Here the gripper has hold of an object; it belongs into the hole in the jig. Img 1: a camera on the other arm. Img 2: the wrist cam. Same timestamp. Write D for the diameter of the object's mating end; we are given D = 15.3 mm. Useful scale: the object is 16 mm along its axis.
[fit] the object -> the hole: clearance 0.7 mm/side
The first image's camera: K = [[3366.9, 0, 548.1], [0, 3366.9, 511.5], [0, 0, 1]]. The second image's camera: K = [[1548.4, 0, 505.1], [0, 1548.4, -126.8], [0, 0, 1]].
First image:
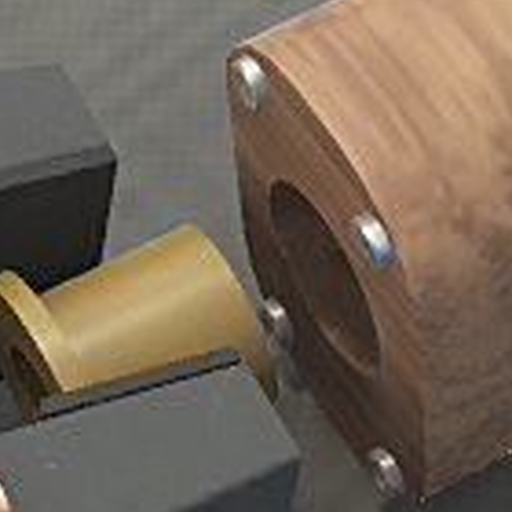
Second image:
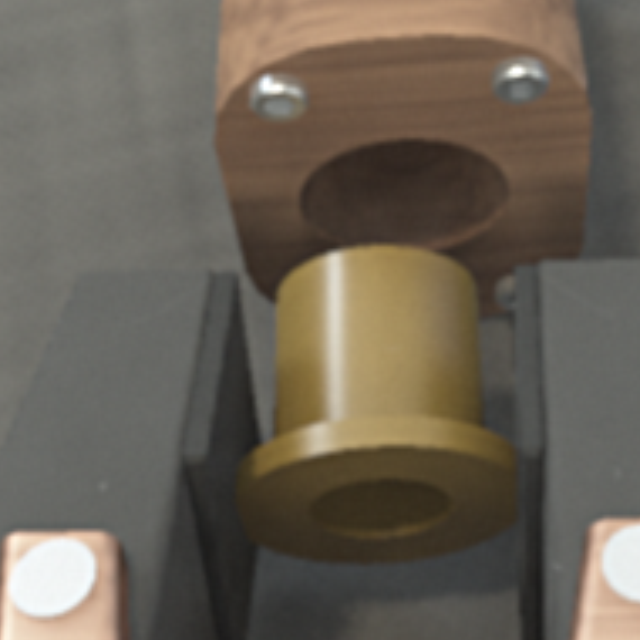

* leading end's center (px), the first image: (228, 314)
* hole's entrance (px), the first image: (324, 278)
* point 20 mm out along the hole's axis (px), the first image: (95, 393)
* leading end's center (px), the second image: (377, 298)
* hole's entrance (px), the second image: (404, 198)
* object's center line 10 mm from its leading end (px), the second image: (379, 423)
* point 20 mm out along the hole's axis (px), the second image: (416, 444)
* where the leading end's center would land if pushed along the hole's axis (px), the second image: (375, 216)
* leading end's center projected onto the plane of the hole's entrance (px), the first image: (309, 274)

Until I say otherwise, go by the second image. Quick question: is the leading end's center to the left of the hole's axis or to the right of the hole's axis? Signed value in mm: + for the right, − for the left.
-2.4

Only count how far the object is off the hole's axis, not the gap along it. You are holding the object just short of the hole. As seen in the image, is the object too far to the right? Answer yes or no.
No

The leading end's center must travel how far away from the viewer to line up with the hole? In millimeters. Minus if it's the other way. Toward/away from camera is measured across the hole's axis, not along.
-2.4

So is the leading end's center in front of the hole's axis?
no
